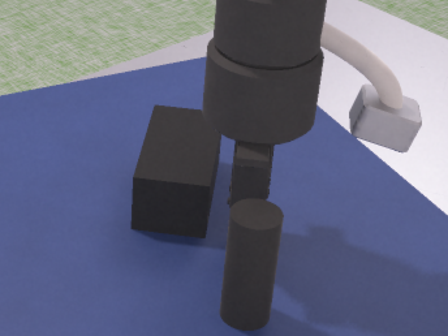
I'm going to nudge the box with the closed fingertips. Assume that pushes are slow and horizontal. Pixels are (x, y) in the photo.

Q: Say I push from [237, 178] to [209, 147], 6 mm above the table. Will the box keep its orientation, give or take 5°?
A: No.
